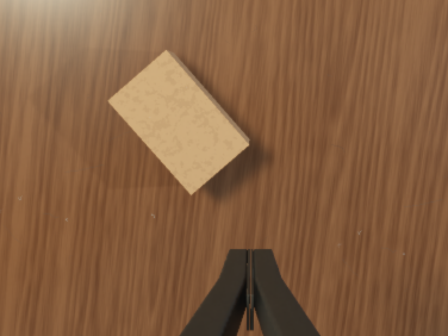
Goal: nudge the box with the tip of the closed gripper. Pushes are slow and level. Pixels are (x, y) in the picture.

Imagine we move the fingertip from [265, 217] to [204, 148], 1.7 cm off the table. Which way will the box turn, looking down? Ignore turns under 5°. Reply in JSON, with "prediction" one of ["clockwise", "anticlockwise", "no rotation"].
{"prediction": "no rotation"}
